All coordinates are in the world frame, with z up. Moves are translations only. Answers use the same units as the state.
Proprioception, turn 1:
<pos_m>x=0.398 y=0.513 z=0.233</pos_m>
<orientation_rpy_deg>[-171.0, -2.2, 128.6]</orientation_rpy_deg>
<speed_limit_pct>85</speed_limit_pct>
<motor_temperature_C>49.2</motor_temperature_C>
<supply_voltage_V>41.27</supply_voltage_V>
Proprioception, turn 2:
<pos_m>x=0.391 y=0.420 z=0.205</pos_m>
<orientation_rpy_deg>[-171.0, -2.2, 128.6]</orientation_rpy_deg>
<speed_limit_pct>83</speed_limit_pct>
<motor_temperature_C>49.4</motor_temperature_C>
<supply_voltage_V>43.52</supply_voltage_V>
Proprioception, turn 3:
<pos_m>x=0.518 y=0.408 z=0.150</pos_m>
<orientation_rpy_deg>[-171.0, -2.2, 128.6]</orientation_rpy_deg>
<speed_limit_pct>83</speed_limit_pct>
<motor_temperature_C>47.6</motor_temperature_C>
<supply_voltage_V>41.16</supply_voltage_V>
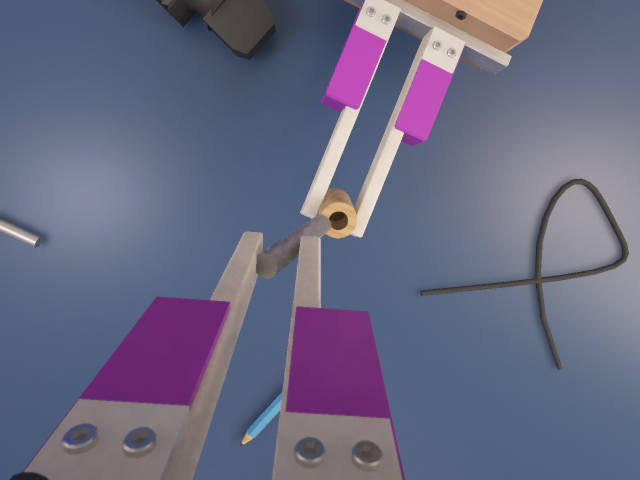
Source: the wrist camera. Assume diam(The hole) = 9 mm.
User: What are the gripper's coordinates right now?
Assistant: x=0.518 y=0.408 z=0.150
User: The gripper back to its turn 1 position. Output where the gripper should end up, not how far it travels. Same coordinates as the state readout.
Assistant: x=0.398 y=0.513 z=0.233
